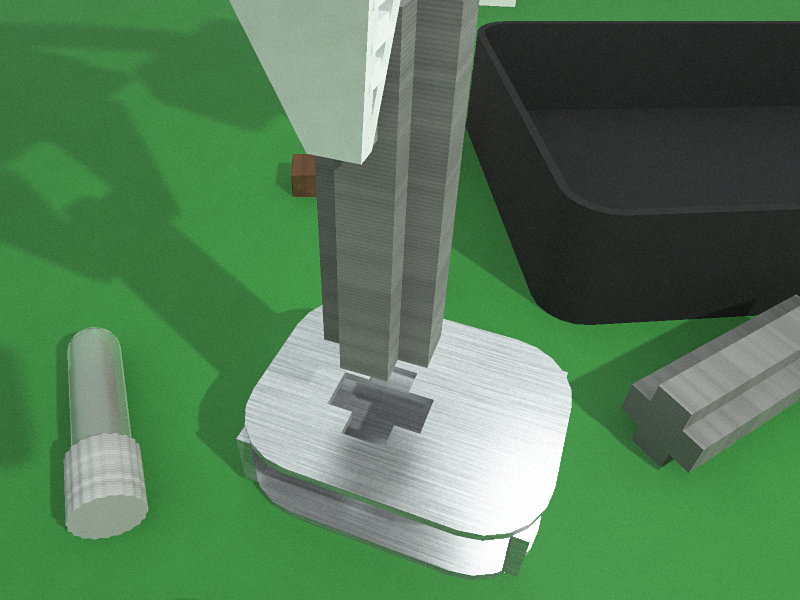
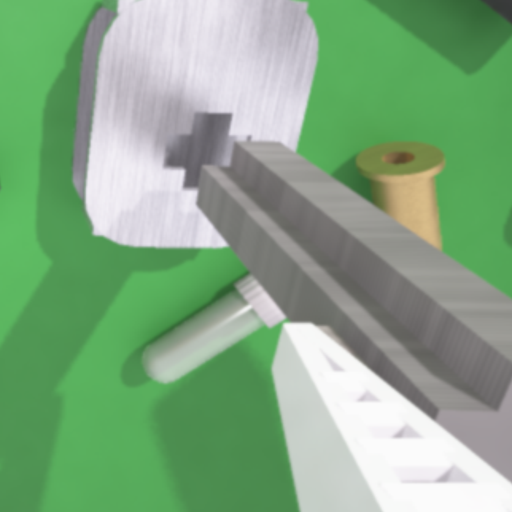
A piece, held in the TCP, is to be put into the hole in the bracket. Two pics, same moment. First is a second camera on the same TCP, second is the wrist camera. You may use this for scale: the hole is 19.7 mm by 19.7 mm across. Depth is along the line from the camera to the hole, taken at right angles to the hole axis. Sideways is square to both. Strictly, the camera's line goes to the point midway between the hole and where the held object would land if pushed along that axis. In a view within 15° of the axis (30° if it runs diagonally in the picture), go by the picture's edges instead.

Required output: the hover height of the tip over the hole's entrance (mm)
19 mm

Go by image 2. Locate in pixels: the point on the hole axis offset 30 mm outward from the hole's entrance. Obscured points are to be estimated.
(277, 210)

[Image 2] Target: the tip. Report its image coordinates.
(247, 186)

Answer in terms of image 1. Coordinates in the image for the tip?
(383, 337)

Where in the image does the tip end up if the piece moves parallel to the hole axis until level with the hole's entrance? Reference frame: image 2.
(207, 152)

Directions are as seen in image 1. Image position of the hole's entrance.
(381, 401)

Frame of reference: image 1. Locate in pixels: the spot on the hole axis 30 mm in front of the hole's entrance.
(384, 292)

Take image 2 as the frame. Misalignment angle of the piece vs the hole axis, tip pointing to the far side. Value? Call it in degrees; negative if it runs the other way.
1

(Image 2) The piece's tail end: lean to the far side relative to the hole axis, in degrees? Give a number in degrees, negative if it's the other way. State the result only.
-1

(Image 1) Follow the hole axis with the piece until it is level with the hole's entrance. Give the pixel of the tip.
(380, 401)

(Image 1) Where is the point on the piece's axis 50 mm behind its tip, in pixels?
(391, 62)

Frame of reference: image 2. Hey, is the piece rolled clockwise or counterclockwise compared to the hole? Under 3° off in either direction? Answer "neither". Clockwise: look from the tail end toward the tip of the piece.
neither

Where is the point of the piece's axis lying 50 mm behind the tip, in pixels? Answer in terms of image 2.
(446, 371)

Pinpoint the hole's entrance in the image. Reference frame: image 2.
(206, 152)
